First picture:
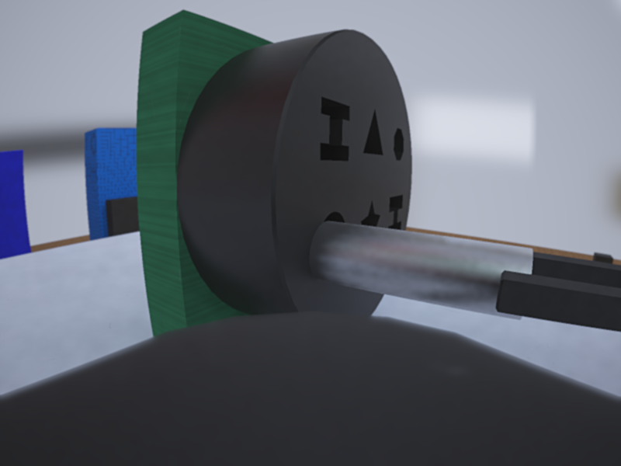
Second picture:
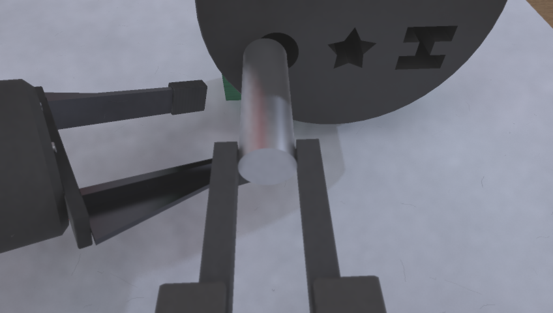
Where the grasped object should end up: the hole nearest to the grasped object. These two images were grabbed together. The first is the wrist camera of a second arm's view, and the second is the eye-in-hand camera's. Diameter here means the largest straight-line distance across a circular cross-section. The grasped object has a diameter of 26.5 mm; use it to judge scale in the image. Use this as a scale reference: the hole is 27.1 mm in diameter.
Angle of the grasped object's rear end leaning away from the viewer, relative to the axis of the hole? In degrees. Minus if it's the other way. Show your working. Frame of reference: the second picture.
Tip at (265, 58)
50 mm back along its center line: (266, 114)
If it were straight, that would be at (266, 114)
The difference has a component of 0.0 px away from the viewer
At about 1.44 px/mm, that's 0.0 / 1.44 = 0.0 mm
Its rear end leans asin(0.0 / 50) = 0° that way
Answer: 0
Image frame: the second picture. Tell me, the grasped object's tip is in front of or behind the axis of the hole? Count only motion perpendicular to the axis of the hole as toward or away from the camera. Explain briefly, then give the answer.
The second picture: tip at (265, 58), hole at (276, 53)
The first picture: tip at (325, 250), hole at (332, 241)
Let g be the gap along the axis, d the offset away from the second picture's camera, and s the offset to the right in the second picture
s ≈ -7.0 mm
In the second picture it looks 2.4 mm out along the axis: 0.54 g + 0.84 d + 0.02 s = 2.4
In the first picture it looks -2.6 mm out along the axis: 0.89 g + 0.12 d + 0.44 s = -2.6
Solving: g = 0.1 mm, d = 2.9 mm
Answer: Behind
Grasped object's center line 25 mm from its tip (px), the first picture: (378, 259)
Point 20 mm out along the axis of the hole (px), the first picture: (373, 247)
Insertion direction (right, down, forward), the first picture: [-0.85, -0.13, 0.51]
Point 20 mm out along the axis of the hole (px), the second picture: (277, 73)
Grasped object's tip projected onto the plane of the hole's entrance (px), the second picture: (265, 57)
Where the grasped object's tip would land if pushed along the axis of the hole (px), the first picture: (325, 250)
